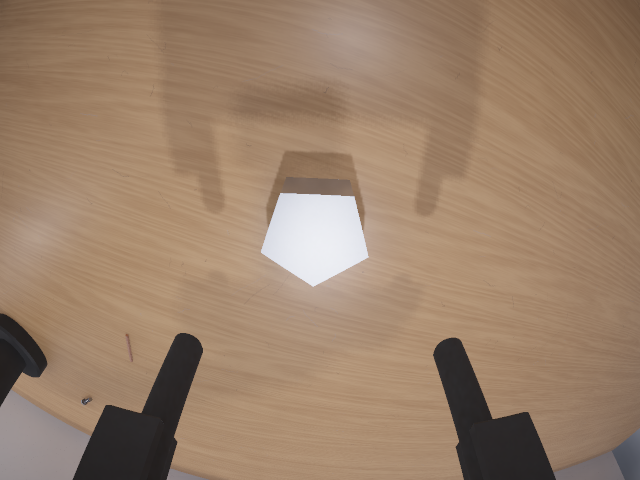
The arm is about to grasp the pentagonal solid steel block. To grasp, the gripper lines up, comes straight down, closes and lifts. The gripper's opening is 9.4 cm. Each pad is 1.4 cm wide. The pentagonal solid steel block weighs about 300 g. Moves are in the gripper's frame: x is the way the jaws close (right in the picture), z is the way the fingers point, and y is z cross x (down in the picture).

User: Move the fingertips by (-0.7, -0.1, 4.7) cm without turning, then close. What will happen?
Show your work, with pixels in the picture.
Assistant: Open fingertips: (216, 277) and (397, 280)
Their height above the table: 1.8 cm
Way in: clear.
The fingers overlap it by 0.5 cm from their tips.
They meet a corner or a slope.
That's too steep for friction to hold.
Answer: It slips out as the fingers close.

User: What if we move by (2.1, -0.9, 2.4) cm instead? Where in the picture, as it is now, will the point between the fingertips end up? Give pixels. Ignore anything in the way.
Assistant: (368, 297)

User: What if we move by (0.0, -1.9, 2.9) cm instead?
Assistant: (319, 270)

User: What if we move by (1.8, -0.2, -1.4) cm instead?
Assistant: (369, 379)

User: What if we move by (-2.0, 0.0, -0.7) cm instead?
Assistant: (264, 364)

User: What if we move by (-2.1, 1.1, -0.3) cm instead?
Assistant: (266, 372)

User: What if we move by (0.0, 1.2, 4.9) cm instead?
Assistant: (319, 297)

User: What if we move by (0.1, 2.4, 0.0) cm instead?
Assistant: (319, 387)

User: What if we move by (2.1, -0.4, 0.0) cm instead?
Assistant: (371, 347)
